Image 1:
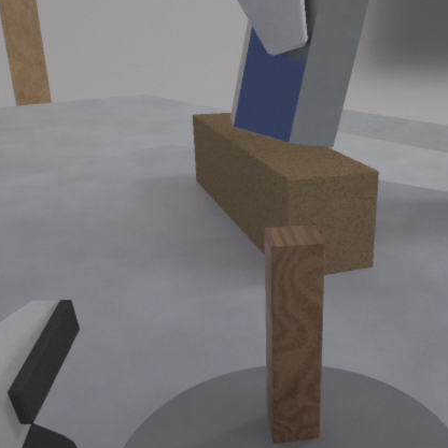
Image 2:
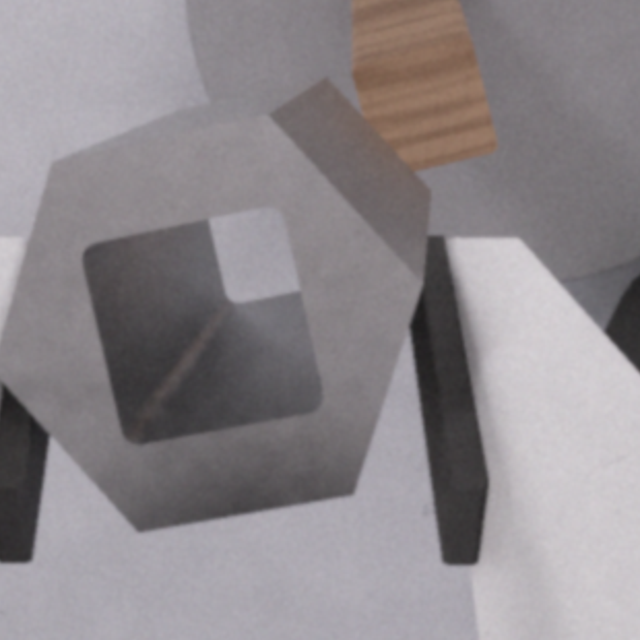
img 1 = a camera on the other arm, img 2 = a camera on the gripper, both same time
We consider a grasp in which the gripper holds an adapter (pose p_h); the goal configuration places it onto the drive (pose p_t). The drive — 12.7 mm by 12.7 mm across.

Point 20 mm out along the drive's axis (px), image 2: (434, 170)
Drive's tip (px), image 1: (293, 235)
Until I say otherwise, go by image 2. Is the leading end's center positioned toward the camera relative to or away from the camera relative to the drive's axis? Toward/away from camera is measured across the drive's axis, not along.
Away
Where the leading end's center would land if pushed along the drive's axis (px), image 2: (290, 150)
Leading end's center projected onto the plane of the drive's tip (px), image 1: (280, 216)
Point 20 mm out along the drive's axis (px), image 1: (294, 151)
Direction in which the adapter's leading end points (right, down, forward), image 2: [0.15, -0.08, 0.99]
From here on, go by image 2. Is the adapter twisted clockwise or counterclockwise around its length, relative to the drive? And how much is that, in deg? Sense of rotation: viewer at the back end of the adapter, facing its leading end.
2° clockwise
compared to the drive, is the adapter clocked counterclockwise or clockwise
clockwise
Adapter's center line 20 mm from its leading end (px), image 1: (298, 48)
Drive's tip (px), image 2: (425, 109)
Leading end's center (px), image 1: (280, 132)
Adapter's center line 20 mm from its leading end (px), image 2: (253, 259)
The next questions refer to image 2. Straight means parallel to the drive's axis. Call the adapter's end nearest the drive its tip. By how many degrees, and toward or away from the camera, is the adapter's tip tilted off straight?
12 degrees, away from the camera.
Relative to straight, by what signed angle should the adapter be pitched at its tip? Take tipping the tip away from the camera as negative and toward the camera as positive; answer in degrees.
+12°
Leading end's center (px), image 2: (281, 222)
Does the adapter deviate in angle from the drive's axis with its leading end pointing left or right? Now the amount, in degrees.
4° right
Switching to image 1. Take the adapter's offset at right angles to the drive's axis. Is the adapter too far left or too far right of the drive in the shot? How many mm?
Left, 3 mm
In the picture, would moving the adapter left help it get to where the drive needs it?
No
